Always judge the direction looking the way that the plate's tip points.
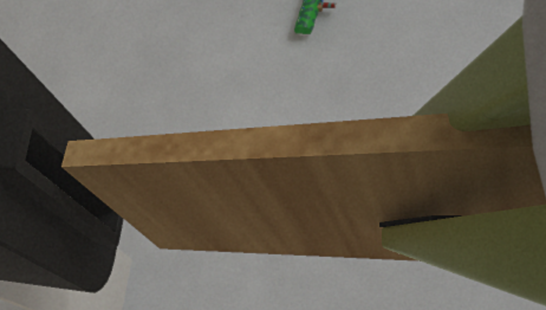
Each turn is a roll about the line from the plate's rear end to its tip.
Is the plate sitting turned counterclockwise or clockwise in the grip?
clockwise
